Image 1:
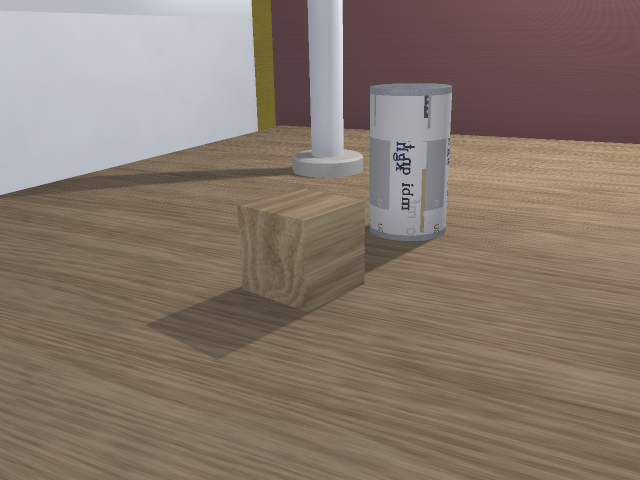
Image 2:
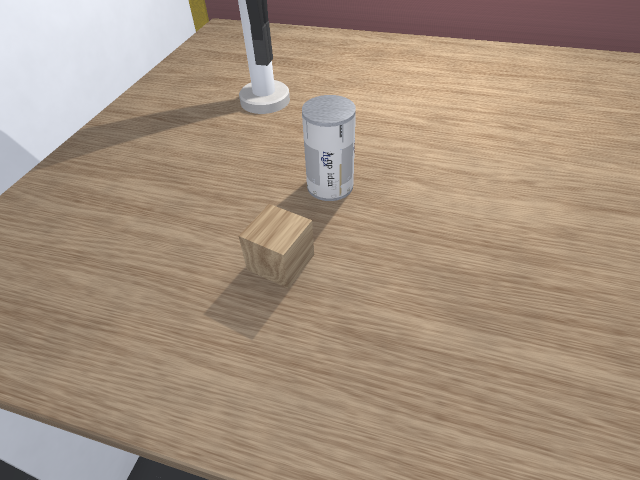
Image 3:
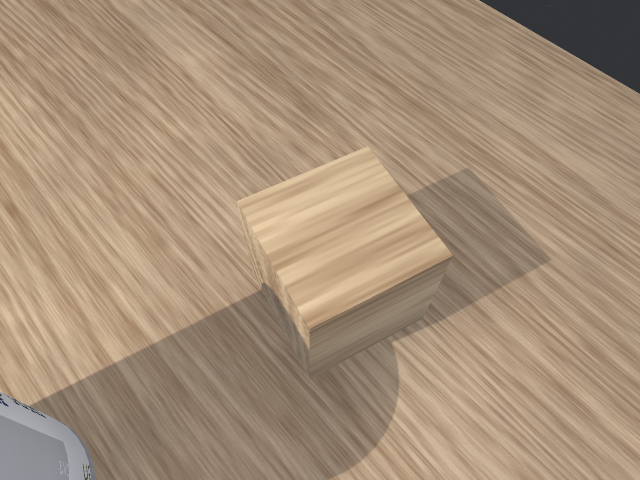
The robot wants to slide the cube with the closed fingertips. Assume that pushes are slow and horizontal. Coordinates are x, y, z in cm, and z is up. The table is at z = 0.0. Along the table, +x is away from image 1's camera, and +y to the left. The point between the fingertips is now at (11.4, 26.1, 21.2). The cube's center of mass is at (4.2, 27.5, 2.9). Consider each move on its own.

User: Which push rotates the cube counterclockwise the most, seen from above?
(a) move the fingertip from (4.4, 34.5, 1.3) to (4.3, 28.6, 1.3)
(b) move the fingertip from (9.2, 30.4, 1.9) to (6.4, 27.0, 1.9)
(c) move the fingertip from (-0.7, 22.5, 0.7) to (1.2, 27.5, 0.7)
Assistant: (a)

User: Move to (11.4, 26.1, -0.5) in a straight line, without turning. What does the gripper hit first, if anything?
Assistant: The table

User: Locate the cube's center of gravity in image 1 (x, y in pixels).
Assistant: (302, 245)

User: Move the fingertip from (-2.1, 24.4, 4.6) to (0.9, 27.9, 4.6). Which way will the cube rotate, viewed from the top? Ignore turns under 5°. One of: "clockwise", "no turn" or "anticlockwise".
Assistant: clockwise

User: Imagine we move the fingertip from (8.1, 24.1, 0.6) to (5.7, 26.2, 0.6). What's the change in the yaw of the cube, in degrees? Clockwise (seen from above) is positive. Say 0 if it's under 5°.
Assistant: 0
